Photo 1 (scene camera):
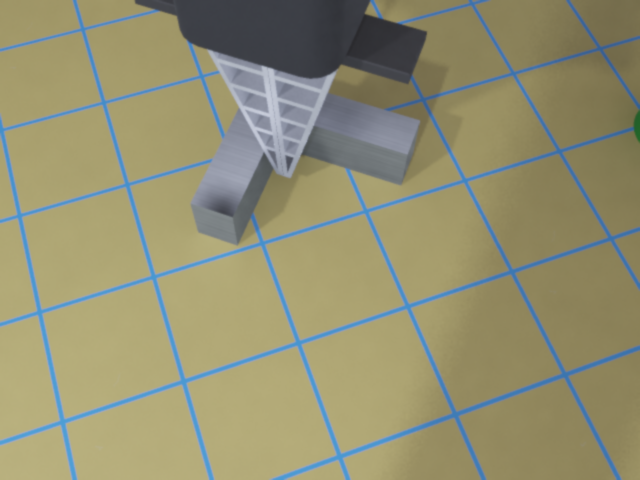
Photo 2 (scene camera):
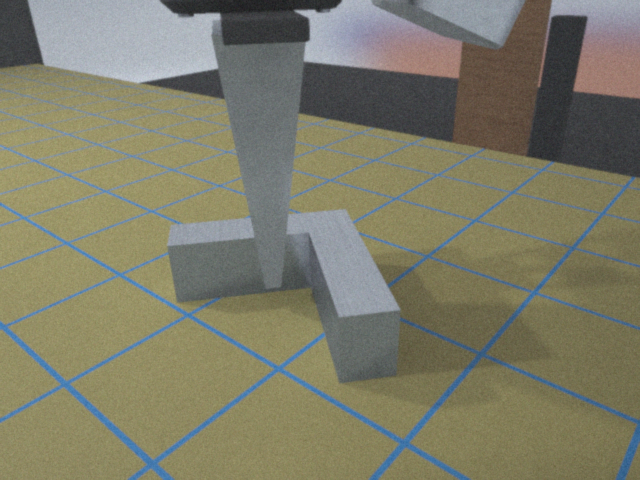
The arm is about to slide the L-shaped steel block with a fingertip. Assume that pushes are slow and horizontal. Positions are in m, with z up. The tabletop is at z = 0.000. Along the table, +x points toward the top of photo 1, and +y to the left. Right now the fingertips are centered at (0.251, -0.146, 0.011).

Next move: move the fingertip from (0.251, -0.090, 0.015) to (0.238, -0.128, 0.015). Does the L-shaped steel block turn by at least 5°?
Yes.
